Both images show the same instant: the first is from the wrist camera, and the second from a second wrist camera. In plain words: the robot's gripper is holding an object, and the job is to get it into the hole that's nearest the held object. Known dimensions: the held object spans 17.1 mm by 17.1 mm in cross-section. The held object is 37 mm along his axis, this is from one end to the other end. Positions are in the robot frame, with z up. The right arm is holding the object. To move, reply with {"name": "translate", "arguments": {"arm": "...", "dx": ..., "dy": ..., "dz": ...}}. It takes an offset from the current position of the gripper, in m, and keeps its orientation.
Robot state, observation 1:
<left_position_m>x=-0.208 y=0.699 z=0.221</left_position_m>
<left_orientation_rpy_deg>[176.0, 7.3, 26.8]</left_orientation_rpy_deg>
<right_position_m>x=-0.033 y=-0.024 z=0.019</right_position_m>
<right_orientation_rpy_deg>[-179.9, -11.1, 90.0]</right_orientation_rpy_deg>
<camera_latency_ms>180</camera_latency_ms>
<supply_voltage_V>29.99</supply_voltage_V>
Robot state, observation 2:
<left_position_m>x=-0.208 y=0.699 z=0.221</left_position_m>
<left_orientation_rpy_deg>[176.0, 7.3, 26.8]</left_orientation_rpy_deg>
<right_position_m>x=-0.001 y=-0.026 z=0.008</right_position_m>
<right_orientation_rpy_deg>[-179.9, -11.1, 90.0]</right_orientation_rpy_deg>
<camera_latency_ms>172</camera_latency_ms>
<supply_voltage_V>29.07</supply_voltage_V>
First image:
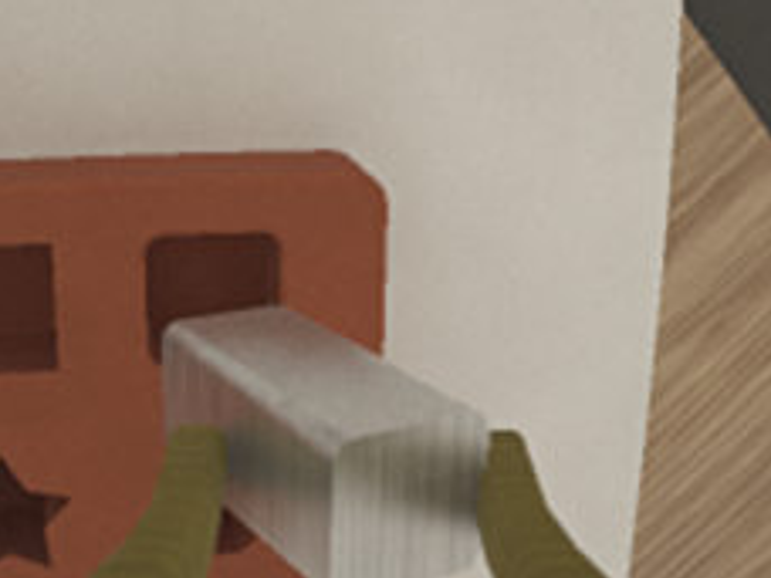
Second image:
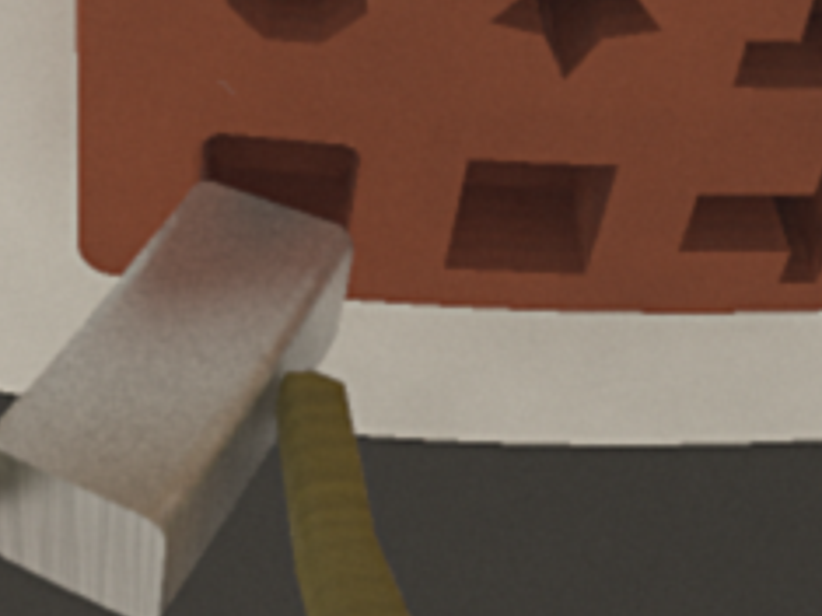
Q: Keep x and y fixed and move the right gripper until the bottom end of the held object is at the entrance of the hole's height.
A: {"name": "translate", "arguments": {"arm": "right", "dx": 0.000, "dy": 0.000, "dz": -0.015}}
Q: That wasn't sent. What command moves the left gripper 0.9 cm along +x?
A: {"name": "translate", "arguments": {"arm": "left", "dx": 0.009, "dy": 0.000, "dz": 0.000}}
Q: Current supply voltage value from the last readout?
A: 29.07 V
